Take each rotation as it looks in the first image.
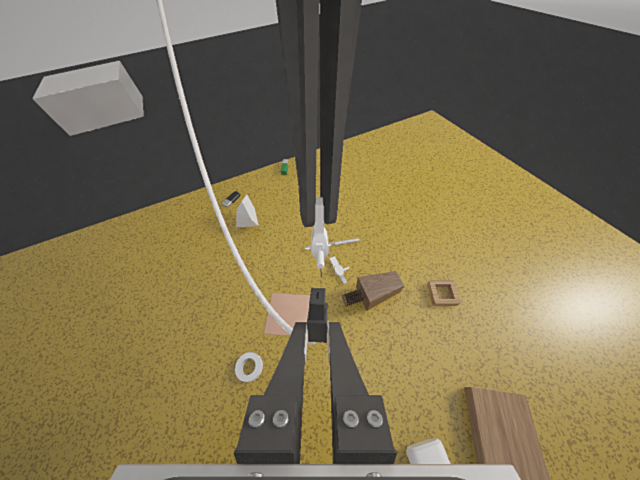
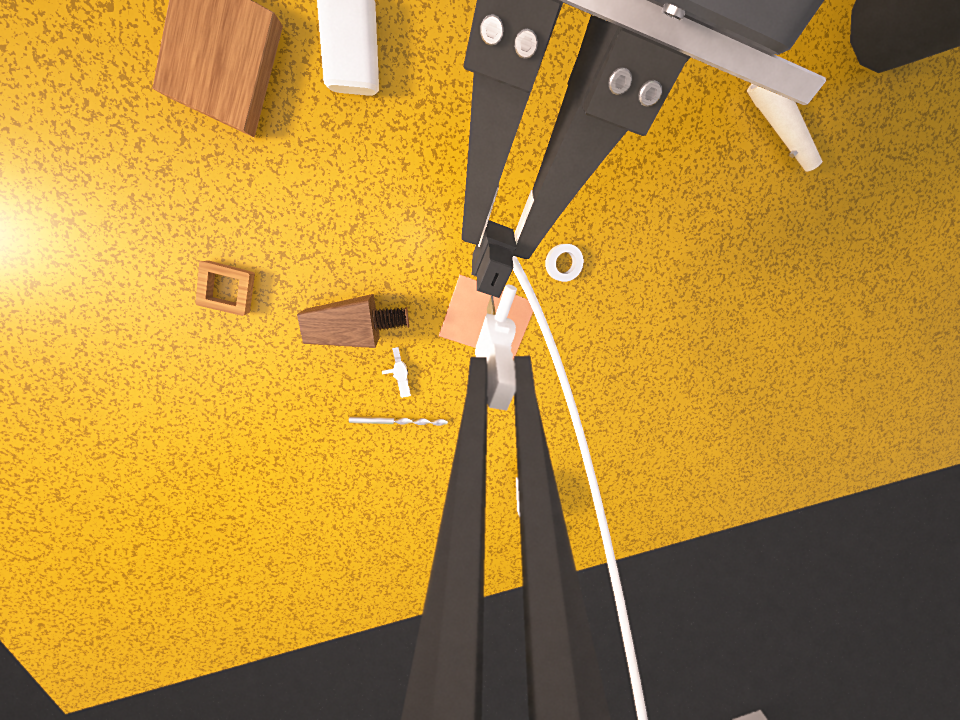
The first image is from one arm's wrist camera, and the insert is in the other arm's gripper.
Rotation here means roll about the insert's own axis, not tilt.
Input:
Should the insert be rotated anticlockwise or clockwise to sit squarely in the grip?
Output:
Anticlockwise
